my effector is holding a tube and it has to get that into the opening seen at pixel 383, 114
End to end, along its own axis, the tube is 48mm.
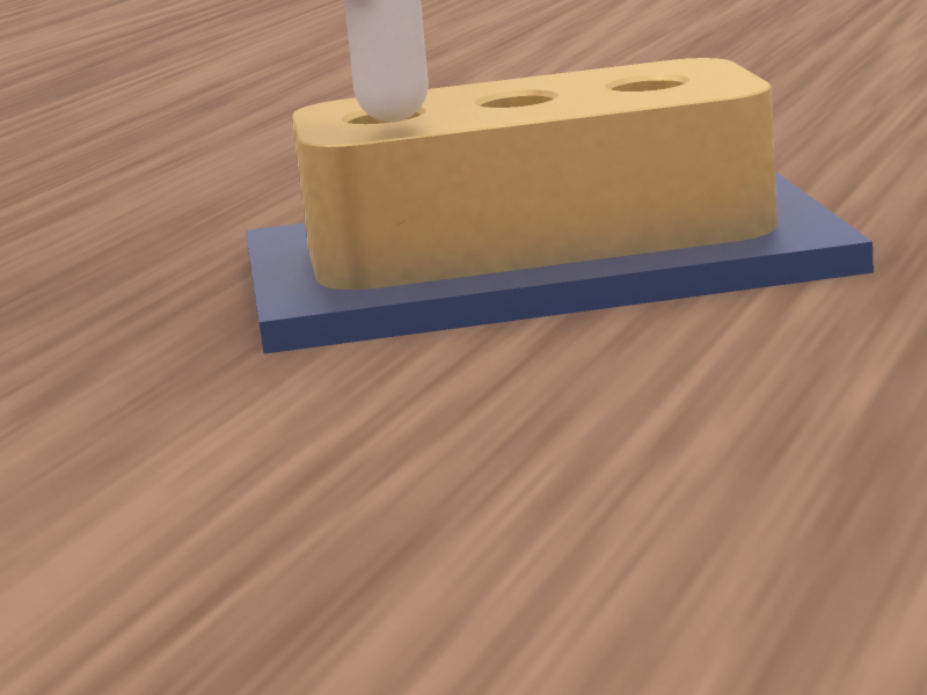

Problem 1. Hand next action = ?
Shift the tube 1.8 mm left and 12.9 mm farther from the camera. Then slide it straight in.
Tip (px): (394,120)
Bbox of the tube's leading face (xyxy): [386, 119, 401, 122]
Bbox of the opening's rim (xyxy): [346, 106, 421, 123]
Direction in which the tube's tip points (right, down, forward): [0.09, 0.95, 0.30]
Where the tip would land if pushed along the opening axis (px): (395,127)
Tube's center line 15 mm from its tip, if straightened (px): (385,38)
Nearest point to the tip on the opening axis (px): (383,108)
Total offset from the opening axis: 13.0 mm
